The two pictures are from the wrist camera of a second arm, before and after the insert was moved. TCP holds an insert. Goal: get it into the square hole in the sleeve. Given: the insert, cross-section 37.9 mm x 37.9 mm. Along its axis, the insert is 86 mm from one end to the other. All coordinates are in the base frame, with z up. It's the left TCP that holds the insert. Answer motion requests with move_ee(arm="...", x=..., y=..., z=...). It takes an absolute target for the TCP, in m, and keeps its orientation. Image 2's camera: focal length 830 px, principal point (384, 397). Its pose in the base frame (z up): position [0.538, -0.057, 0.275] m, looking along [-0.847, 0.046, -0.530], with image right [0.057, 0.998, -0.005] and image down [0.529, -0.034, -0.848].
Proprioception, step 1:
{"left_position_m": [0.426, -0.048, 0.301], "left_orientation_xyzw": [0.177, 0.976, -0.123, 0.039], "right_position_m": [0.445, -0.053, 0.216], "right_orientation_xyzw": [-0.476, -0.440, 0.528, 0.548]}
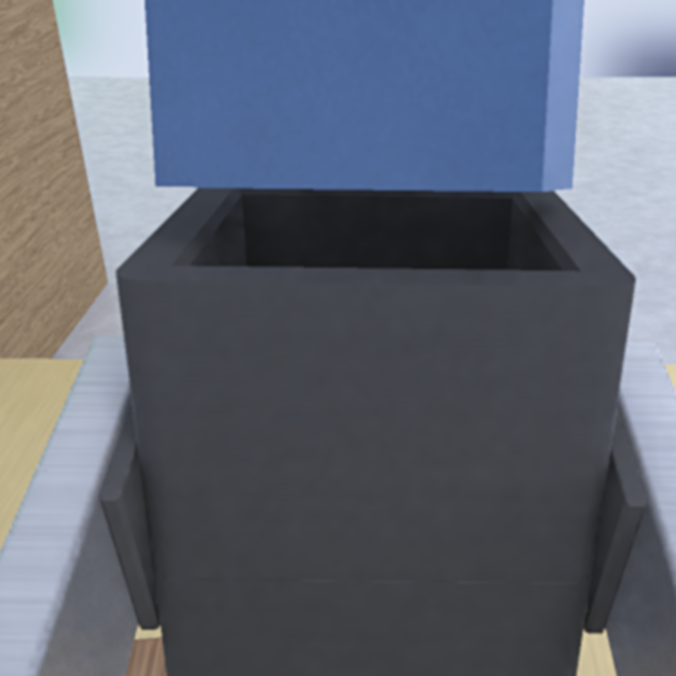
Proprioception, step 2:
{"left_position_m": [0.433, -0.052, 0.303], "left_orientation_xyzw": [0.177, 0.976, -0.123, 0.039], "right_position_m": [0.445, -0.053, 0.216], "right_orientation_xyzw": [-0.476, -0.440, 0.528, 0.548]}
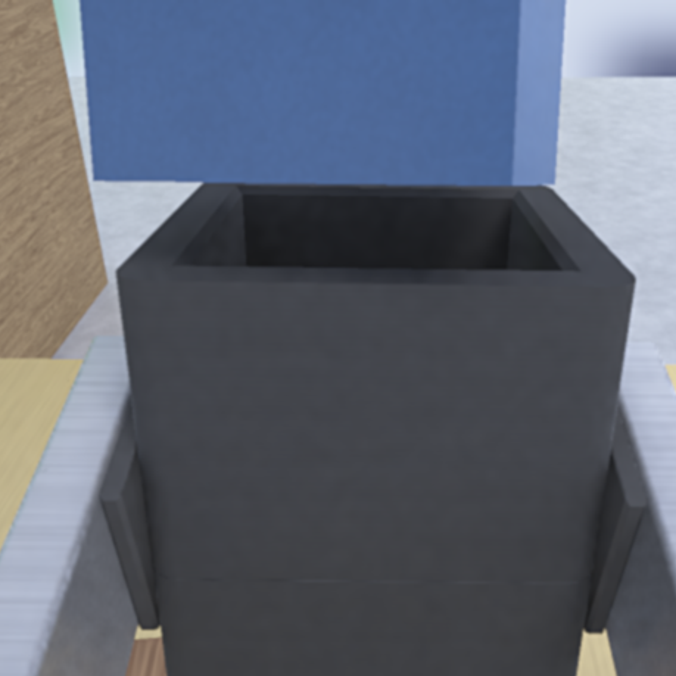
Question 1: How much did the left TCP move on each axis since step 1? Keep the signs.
[0.007, -0.004, 0.002]

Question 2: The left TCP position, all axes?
[0.433, -0.052, 0.303]
